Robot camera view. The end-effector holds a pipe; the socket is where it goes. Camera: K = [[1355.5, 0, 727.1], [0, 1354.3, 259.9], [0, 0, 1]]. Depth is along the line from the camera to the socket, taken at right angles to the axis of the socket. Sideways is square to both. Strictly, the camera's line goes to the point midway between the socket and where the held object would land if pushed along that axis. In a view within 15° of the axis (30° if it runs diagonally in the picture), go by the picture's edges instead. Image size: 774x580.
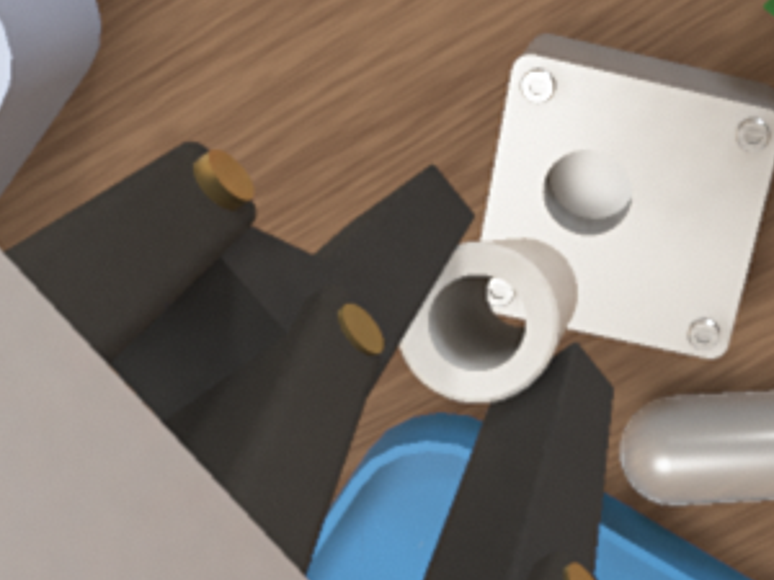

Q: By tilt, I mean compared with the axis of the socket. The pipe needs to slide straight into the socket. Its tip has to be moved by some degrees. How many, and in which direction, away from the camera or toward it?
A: 18 degrees, toward the camera.

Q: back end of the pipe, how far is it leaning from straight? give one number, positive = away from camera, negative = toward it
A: -18°

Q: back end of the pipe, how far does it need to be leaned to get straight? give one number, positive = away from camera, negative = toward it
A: +18°

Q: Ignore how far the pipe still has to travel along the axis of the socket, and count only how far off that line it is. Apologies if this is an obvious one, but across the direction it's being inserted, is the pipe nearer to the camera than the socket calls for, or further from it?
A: nearer

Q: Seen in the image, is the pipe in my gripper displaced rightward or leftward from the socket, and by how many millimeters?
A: Leftward, 4.5 mm
